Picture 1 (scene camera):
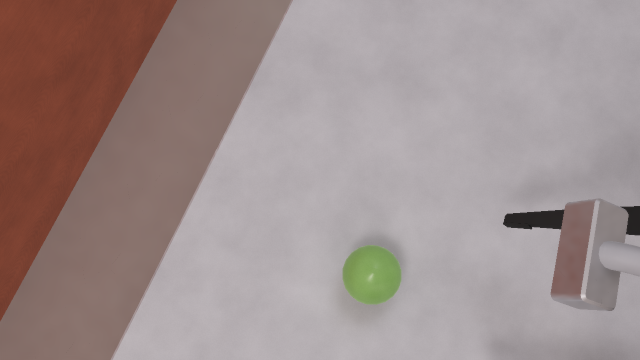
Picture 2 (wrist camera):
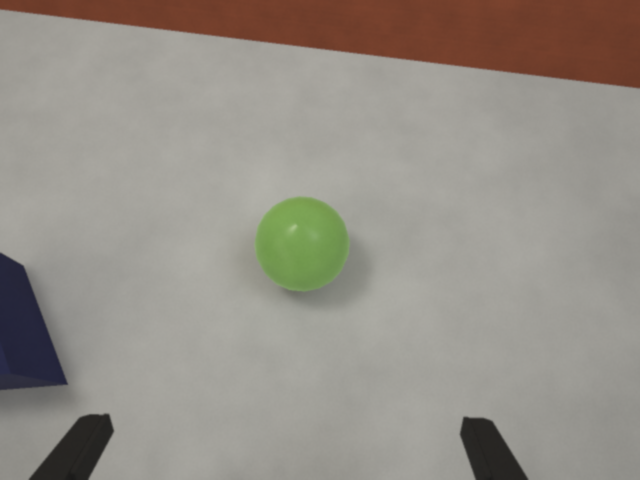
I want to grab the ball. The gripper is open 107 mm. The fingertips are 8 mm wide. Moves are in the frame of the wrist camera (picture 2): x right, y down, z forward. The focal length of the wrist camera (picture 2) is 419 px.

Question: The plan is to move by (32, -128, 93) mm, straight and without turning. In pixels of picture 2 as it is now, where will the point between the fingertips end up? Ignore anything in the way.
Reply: (361, 103)

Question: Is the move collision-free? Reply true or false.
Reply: true

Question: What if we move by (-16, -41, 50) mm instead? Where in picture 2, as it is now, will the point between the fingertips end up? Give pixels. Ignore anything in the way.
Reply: (259, 275)

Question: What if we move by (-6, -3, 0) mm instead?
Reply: (267, 412)

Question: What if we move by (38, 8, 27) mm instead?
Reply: (393, 412)

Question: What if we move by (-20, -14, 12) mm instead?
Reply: (229, 366)
